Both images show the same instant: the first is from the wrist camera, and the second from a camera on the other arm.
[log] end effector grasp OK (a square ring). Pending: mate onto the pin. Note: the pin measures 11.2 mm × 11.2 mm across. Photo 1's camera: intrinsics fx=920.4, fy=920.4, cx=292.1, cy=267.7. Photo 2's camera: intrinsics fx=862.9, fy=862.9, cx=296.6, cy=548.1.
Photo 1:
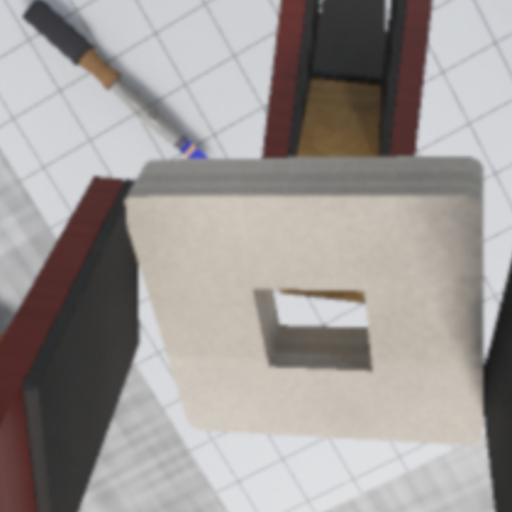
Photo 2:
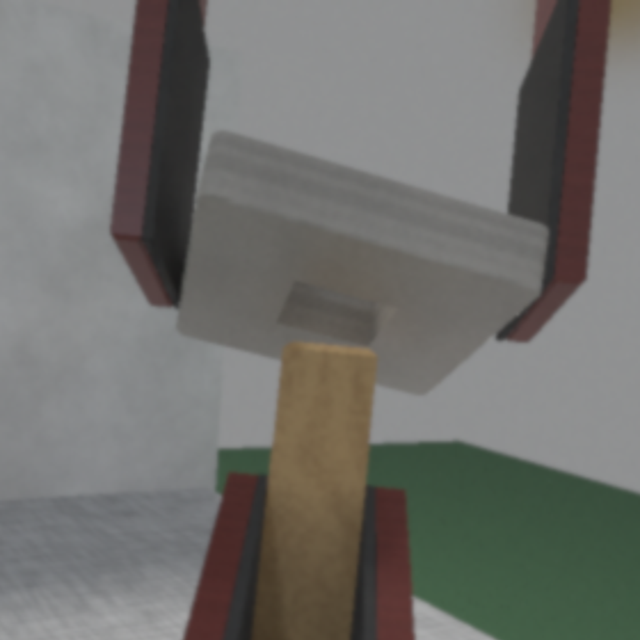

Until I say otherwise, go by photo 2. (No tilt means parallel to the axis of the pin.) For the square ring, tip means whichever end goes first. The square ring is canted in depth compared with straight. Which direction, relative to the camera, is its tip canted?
Toward the camera
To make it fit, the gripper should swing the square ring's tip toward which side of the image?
Right
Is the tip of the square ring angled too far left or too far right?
Too far left
